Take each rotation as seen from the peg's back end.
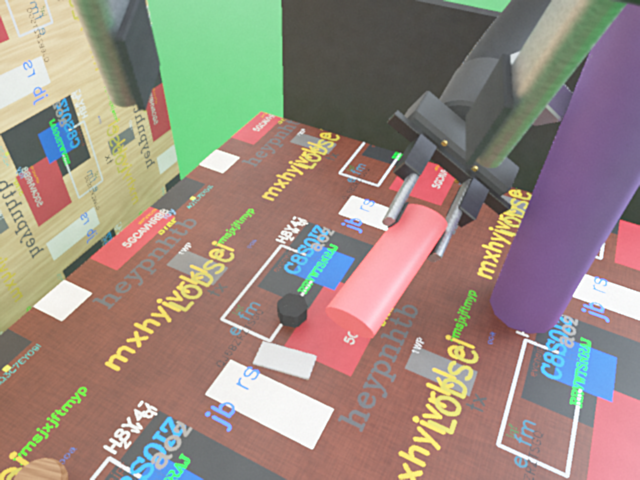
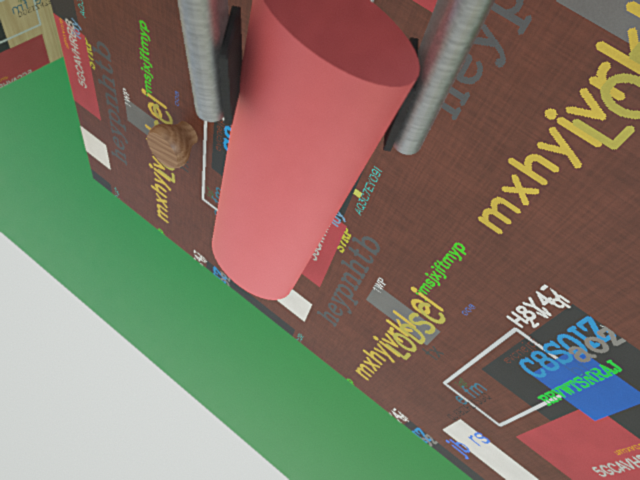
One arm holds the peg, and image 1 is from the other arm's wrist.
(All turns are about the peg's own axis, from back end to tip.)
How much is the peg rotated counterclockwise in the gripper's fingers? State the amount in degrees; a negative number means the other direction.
-31.2
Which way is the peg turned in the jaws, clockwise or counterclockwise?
Clockwise
